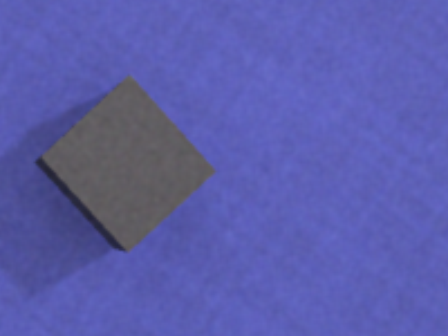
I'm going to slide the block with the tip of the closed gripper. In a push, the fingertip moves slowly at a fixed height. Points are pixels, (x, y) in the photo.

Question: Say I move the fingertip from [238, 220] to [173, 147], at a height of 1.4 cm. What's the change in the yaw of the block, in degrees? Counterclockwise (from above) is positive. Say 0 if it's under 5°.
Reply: 39
